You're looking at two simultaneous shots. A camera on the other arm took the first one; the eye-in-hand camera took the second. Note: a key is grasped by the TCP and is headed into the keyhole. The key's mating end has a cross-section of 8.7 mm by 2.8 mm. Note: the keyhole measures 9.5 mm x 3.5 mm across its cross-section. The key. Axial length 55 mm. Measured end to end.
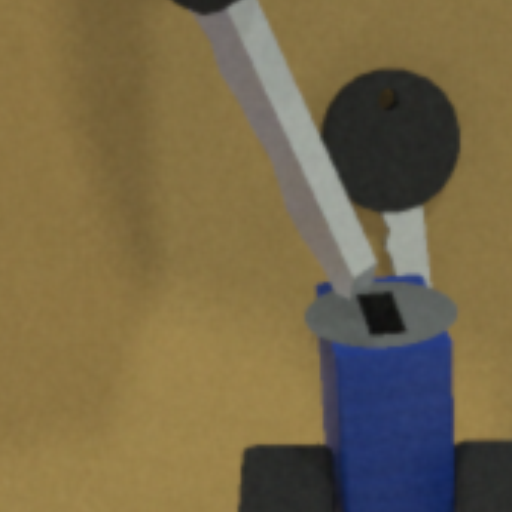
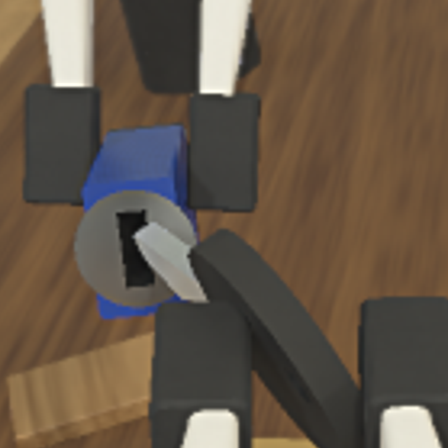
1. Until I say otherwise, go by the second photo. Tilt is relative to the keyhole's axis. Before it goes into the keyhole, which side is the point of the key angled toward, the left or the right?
It's angled toward the left.

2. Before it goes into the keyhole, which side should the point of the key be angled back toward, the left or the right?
It should be angled back toward the right.

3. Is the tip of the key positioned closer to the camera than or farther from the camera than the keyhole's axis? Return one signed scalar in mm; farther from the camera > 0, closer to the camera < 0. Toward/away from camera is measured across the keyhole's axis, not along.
-1.1

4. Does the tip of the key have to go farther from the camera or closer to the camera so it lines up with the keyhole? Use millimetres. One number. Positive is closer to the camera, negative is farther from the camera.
-1.1

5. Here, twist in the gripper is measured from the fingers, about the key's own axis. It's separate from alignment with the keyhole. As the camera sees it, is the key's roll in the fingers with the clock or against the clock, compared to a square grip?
against the clock

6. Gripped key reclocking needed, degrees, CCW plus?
-30°

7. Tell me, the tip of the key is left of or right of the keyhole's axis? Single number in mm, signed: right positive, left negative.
2.3

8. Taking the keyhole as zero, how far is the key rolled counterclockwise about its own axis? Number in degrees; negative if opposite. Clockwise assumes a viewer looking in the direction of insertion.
25

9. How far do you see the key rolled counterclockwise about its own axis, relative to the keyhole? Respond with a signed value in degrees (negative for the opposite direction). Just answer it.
25

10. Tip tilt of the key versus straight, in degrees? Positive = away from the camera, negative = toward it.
+7°

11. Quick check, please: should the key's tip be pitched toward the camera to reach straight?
Yes

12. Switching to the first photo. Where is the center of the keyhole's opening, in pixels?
(381, 313)

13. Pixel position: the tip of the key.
(353, 288)

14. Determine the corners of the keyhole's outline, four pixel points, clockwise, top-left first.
(355, 295), (391, 291), (407, 333), (370, 336)

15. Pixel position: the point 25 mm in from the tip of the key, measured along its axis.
(240, 47)

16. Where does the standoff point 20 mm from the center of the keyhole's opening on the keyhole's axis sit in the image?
(373, 109)

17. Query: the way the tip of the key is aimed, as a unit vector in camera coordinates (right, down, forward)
[0.37, 0.77, 0.51]

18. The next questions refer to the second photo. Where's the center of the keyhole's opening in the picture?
(136, 249)

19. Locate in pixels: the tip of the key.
(155, 252)

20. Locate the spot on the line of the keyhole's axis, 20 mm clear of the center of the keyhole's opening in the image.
(122, 299)

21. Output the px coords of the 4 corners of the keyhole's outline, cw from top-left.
(116, 212), (145, 209), (155, 285), (126, 287)

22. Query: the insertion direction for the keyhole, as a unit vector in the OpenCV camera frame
[-0.04, -0.32, 0.95]

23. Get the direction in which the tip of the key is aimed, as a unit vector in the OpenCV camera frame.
[-0.39, -0.27, 0.88]

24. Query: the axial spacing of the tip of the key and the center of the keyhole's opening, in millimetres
3.0 mm

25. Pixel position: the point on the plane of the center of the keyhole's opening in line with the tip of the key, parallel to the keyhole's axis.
(156, 245)

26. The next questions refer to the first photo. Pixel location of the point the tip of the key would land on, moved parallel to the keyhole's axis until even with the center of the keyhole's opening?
(355, 317)
